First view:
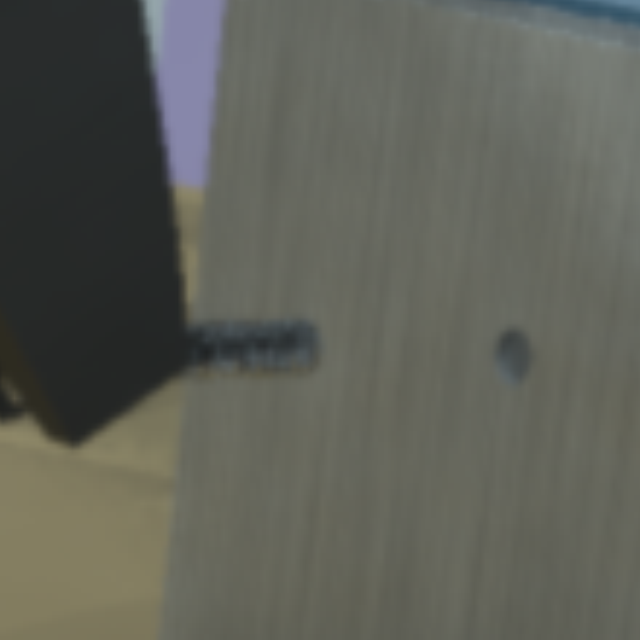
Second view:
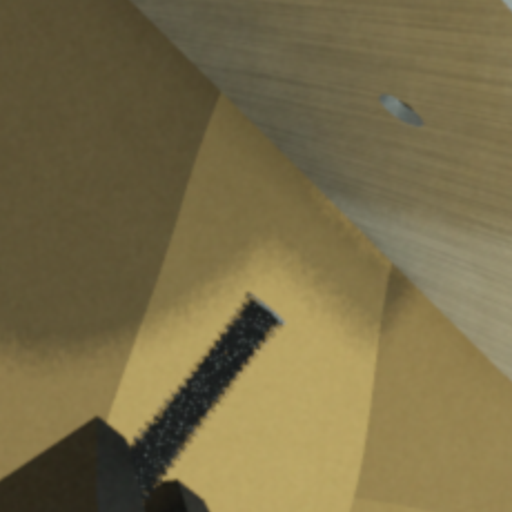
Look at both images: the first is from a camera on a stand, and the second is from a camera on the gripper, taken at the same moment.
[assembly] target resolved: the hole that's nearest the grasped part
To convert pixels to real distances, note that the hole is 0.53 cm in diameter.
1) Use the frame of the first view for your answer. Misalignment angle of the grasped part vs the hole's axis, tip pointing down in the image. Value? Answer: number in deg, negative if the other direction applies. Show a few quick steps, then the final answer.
Tip at (306, 346)
10 mm back along its center line: (215, 350)
If it were straight, that would be at (216, 343)
The difference has a component of 7.0 px down in the image
At about 11.82 px/mm, that's 7.0 / 11.82 = 0.6 mm
Its back end leans asin(0.6 / 10) = 3° that way, so its tip points up in the image
Final answer: -3
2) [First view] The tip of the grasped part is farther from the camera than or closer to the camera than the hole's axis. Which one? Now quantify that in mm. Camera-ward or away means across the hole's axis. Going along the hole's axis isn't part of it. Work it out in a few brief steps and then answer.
The first view: tip at (306, 346), hole at (513, 356)
The second view: tip at (267, 307), hole at (401, 110)
Let g be the gap along the axis, d the offset away from the first view's camera, and s the offset downward in the first view
s ≈ -0.4 mm
In the first view it looks 18.5 mm out along the axis: 0.77 g + 0.64 d = 18.5
In the second view it looks 23.2 mm out along the axis: 0.95 g - 0.14 d + 0.28 s = 23.2
Solving: g = 24.5 mm, d = -0.5 mm
Final answer: Closer, 0.5 mm
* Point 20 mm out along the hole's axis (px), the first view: (343, 351)
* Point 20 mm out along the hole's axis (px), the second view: (288, 266)
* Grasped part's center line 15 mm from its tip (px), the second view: (170, 430)
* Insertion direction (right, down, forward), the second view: [0.62, -0.76, 0.22]
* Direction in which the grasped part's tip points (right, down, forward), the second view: [0.64, -0.75, 0.16]
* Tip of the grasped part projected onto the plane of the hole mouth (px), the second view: (406, 114)
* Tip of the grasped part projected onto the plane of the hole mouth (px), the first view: (517, 352)
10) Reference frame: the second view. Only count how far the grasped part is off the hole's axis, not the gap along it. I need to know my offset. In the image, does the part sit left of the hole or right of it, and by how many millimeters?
Right of it, 0.6 mm
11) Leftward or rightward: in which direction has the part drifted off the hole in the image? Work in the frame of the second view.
Rightward
